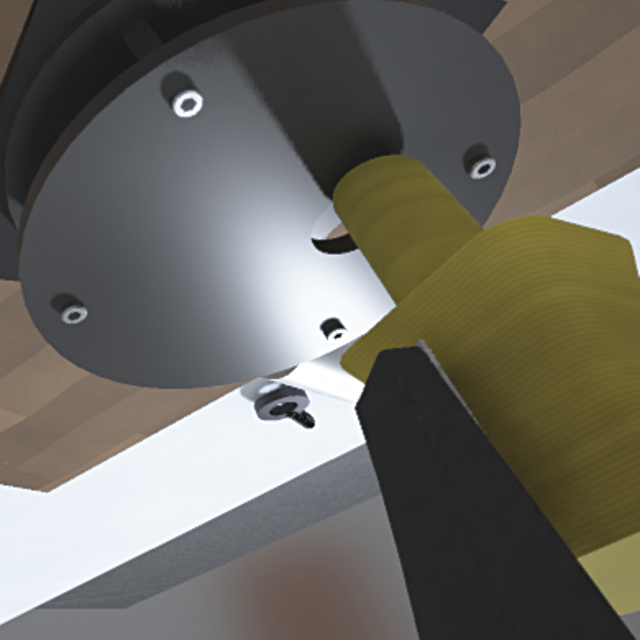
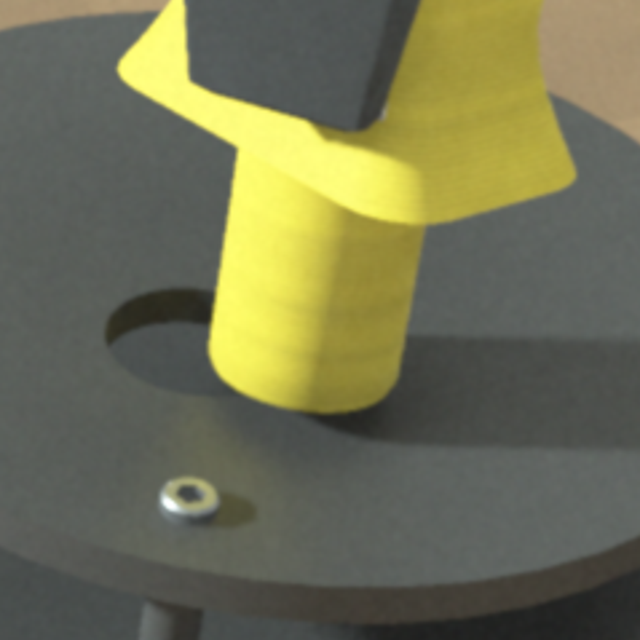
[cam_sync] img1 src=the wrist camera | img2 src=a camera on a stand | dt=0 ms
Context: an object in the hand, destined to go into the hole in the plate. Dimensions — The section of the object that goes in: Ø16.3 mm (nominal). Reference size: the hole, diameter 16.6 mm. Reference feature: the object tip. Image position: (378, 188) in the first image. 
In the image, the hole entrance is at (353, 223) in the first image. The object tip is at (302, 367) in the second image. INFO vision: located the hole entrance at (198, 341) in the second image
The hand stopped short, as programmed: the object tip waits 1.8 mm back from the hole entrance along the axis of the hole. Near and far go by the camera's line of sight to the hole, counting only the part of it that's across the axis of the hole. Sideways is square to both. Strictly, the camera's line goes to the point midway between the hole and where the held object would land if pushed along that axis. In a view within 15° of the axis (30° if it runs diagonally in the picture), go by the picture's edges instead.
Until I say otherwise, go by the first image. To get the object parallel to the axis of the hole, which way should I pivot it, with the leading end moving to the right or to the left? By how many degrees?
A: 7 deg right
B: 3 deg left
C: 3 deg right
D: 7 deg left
D

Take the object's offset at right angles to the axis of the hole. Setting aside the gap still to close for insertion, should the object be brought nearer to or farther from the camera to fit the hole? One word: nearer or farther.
farther

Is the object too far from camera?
No

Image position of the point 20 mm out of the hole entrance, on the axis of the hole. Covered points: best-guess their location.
(438, 319)

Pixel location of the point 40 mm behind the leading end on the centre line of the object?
(581, 450)

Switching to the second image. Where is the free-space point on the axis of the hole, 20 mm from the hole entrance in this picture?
(226, 144)

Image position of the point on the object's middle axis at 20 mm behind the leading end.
(338, 155)

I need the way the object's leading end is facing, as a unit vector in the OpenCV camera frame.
[-0.13, 0.86, 0.49]

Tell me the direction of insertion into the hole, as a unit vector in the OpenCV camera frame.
[-0.11, 0.80, 0.59]

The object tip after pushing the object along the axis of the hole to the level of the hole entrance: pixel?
(299, 385)

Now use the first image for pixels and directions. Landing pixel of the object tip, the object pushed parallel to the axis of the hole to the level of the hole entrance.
(370, 181)
